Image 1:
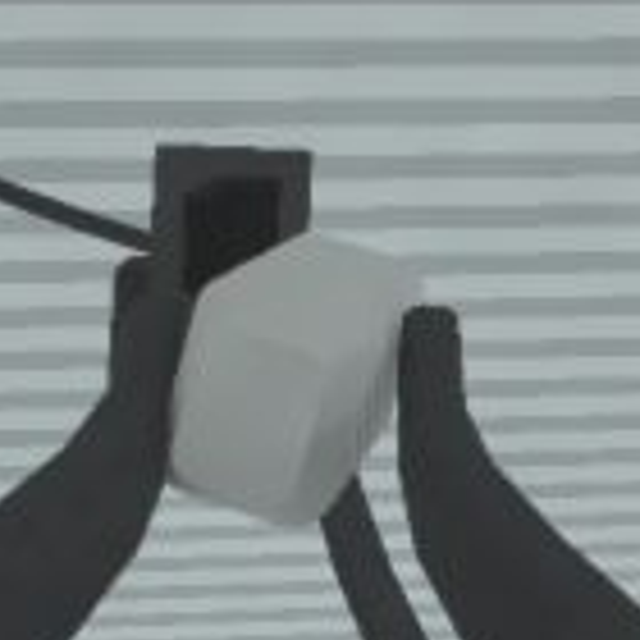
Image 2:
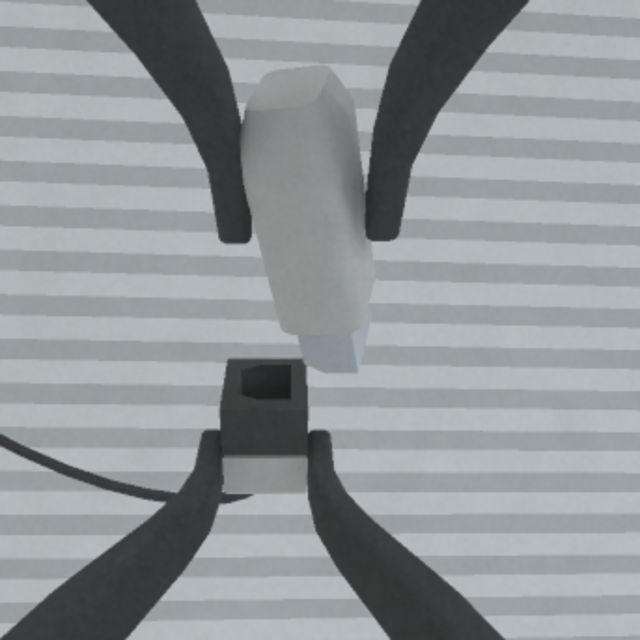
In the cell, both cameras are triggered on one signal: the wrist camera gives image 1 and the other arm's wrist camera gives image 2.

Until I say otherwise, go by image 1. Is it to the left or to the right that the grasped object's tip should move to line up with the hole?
left
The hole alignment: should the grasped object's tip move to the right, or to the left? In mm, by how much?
left, 15.1 mm
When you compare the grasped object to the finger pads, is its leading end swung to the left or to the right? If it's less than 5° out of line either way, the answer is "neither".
right
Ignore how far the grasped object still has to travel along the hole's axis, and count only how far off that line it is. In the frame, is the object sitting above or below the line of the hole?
Below
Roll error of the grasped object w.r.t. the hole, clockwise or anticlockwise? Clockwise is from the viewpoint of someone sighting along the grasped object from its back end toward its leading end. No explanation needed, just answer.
clockwise
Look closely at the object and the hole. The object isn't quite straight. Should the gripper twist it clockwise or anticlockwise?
anticlockwise
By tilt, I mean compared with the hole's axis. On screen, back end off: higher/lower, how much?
Lower, 14°
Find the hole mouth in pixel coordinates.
(229, 242)
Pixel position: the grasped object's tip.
(355, 320)
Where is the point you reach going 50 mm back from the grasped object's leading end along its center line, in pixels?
(253, 411)
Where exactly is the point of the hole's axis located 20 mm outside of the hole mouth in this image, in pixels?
(221, 220)
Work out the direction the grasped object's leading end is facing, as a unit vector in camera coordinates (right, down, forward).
[0.15, -0.15, 0.98]
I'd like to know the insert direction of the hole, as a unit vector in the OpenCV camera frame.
[-0.05, 0.09, 0.99]
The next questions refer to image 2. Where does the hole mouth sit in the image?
(265, 381)
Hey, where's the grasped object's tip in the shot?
(337, 346)
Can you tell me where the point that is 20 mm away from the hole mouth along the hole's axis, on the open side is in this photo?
(263, 299)
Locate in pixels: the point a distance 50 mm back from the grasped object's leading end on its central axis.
(291, 102)
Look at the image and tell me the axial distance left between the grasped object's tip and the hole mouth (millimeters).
13.7 mm
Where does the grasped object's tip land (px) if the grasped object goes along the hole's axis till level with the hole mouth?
(334, 403)
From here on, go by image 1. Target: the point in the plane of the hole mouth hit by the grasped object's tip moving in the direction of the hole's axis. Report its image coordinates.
(352, 329)
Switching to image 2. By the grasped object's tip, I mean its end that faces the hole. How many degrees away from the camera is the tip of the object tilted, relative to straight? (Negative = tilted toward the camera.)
14°
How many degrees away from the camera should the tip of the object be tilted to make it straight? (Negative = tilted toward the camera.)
-14°
